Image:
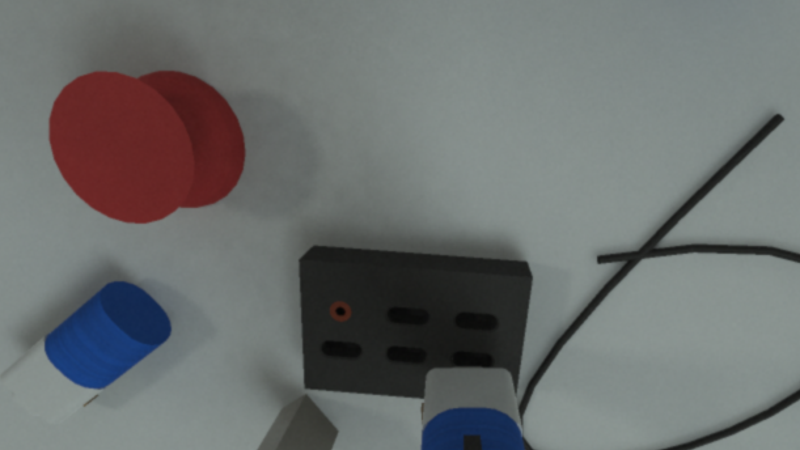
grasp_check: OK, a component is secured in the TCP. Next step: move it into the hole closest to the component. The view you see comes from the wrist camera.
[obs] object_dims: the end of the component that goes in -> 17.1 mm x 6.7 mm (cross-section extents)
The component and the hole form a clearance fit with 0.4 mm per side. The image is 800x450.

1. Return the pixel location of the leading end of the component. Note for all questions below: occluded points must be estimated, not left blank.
(467, 373)

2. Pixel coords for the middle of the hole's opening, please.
(472, 360)

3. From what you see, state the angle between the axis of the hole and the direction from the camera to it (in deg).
28°

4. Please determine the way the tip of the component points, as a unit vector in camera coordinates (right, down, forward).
[0.02, -0.40, 0.91]

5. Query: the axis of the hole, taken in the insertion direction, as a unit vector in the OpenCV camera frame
[0.06, -0.38, 0.92]

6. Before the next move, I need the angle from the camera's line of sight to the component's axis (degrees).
31°

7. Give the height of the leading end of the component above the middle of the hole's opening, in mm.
6 mm

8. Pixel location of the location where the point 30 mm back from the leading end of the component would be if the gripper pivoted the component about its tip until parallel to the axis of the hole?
(467, 413)

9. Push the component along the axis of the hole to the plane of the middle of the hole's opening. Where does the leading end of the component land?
(467, 366)

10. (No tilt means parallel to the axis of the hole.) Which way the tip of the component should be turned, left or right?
It should be turned to the right.

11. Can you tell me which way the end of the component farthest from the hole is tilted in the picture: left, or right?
Right

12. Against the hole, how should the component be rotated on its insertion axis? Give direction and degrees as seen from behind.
Clockwise 4°

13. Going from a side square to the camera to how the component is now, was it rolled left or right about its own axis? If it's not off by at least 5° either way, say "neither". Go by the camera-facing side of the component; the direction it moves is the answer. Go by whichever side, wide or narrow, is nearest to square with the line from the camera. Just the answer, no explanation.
neither

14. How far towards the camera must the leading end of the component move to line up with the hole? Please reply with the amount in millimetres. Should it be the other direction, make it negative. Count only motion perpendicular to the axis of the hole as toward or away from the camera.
+3

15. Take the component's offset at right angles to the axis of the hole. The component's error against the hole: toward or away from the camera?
Away

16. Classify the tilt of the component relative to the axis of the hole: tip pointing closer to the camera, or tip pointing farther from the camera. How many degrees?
closer, 2°

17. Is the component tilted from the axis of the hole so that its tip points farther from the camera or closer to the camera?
closer
